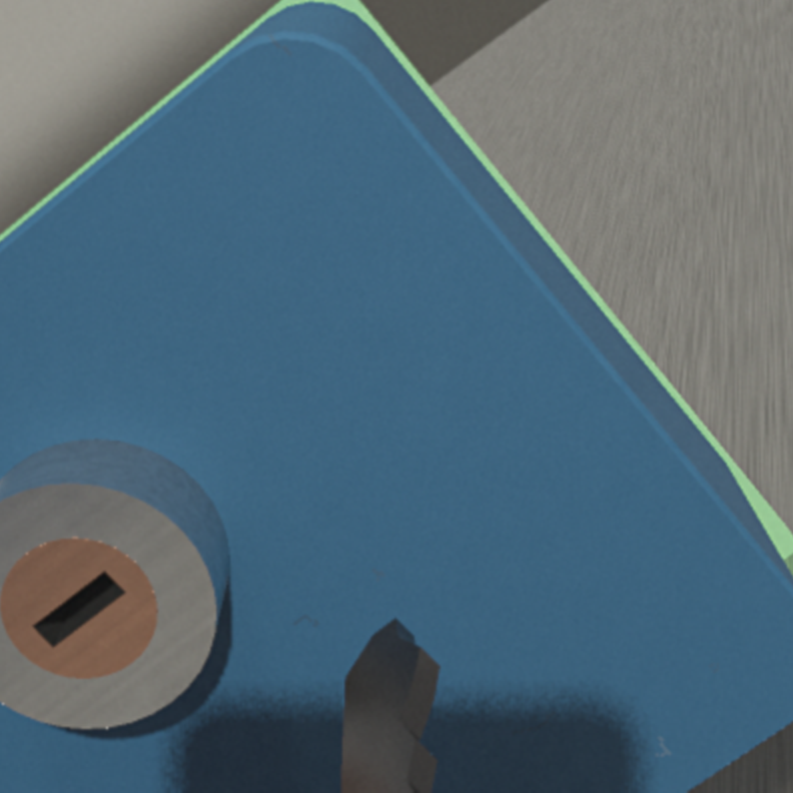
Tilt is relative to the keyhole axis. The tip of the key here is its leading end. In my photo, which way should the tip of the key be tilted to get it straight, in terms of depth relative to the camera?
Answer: Away from the camera
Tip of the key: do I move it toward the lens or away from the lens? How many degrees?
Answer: Away from the lens, 1.9°
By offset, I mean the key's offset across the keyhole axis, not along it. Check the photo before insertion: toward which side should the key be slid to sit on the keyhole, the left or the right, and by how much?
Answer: The left, 28 mm
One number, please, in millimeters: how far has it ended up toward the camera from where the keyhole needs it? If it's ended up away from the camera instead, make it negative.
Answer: +9 mm
